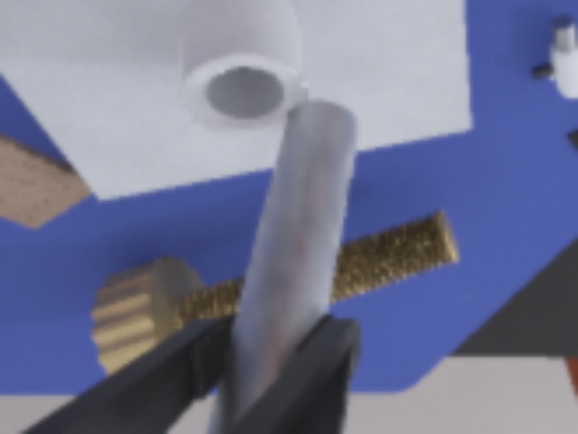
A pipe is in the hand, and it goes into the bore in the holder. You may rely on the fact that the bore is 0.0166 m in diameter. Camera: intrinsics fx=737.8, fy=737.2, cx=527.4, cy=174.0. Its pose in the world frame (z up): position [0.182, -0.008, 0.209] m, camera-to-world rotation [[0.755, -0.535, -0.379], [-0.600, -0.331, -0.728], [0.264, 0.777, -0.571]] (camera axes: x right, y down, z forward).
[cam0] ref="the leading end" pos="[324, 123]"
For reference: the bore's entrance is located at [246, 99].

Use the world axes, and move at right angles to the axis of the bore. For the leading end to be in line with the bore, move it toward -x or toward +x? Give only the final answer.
-x
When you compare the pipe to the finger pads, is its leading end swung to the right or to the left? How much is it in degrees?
0°
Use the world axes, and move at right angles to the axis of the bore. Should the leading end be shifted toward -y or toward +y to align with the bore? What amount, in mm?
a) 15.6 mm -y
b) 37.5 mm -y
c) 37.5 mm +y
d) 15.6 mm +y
d
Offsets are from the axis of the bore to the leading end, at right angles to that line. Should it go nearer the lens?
Yes
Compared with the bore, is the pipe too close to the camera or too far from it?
Too far
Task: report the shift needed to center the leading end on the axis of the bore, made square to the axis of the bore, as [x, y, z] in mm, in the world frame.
[-6.8, 15.6, 0.0]
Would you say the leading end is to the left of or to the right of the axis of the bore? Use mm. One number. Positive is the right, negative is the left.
16.3
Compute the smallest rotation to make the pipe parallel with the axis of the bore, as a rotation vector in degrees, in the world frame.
[10, 12, 0]
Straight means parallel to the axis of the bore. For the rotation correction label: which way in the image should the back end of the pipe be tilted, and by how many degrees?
Right, 15°
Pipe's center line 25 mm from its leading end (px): [304, 213]
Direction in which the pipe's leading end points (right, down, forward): [0.00, -0.80, 0.60]
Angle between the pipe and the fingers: 44°
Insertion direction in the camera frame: [-0.26, -0.78, 0.57]
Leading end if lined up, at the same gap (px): [247, 113]
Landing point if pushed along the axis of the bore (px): [322, 109]
